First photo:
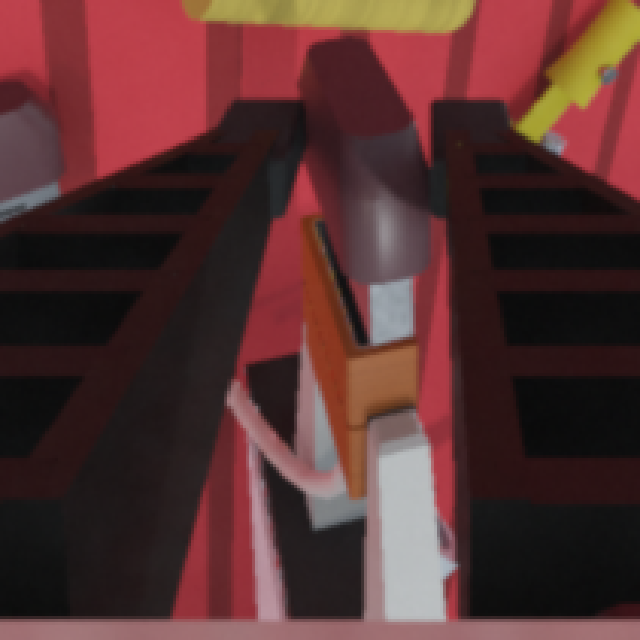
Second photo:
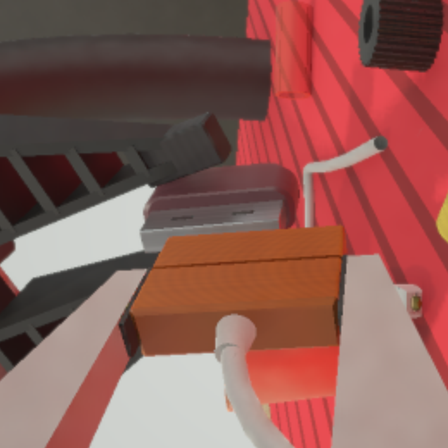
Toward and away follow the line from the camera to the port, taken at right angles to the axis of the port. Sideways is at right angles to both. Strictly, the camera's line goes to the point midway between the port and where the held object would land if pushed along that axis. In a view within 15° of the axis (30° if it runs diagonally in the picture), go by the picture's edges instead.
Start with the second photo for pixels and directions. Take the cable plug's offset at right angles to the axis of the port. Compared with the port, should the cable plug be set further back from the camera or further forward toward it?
Further forward

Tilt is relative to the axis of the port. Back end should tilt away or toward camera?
toward

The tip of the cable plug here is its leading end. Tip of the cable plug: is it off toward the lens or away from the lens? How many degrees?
Toward the lens, 2°

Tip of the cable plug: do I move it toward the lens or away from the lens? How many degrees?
Away from the lens, 2°

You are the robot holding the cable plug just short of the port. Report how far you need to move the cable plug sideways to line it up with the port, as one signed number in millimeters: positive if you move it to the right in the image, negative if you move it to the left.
+9.9 mm

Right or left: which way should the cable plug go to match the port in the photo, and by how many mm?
Right, 9.9 mm

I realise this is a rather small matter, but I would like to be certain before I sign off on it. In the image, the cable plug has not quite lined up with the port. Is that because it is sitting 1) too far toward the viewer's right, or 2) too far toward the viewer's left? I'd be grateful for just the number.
2
